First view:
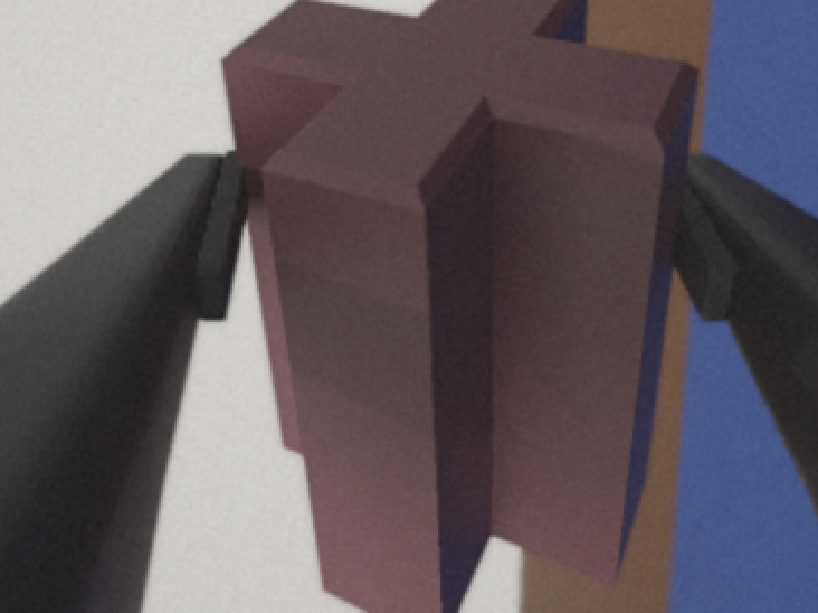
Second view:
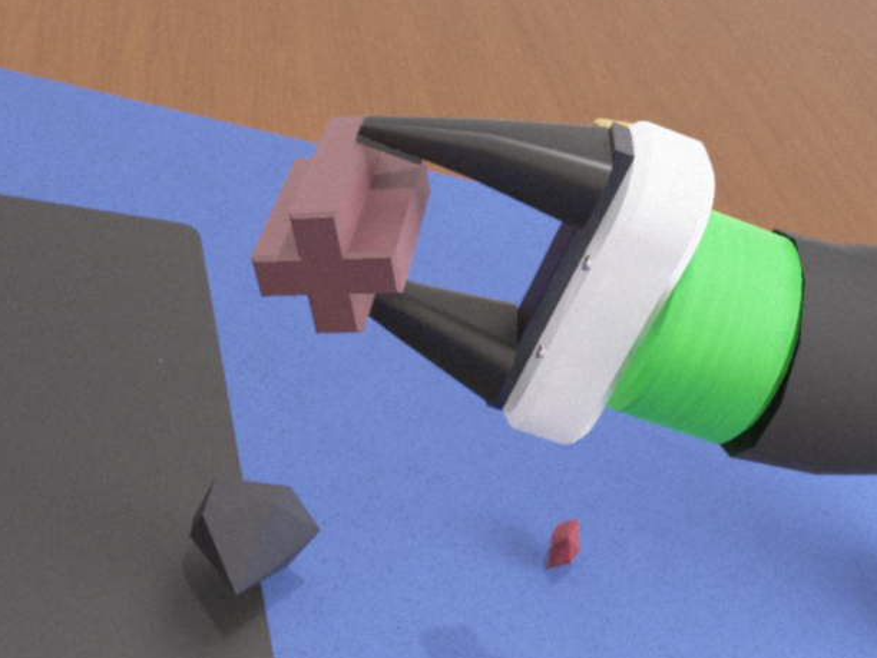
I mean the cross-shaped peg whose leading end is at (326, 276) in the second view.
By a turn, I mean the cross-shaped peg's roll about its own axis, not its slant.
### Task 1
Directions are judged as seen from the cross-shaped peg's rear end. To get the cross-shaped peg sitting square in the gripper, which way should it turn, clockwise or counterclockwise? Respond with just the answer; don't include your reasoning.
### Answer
counterclockwise
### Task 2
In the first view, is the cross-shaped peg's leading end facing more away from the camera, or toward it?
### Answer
away
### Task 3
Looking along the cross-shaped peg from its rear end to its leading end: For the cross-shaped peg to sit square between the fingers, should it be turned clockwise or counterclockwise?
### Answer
counterclockwise
